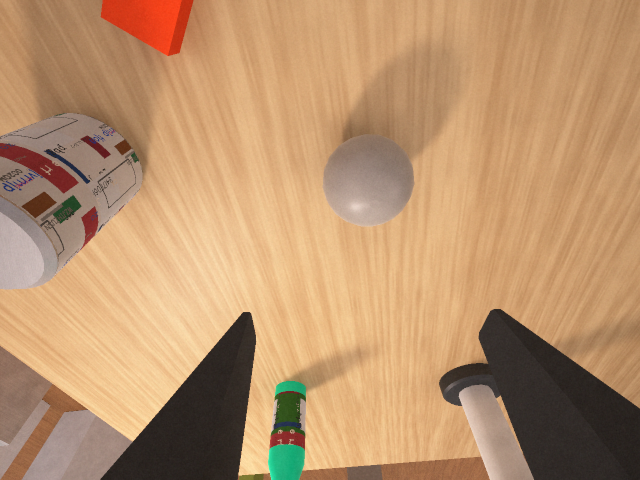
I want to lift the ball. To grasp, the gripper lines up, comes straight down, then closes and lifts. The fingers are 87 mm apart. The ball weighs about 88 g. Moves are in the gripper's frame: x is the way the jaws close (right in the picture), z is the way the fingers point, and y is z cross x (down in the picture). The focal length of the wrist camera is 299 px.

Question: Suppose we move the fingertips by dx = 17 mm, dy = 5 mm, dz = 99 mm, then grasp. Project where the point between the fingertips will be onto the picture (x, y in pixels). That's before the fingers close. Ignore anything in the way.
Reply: (372, 202)

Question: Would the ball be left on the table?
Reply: Yes.

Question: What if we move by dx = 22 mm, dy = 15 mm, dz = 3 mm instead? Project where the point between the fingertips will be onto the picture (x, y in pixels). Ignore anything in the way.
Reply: (416, 340)

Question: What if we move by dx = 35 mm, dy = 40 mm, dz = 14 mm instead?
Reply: (428, 350)

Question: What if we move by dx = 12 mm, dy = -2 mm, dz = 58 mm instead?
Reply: (375, 230)

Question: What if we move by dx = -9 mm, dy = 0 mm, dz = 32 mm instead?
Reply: (339, 266)
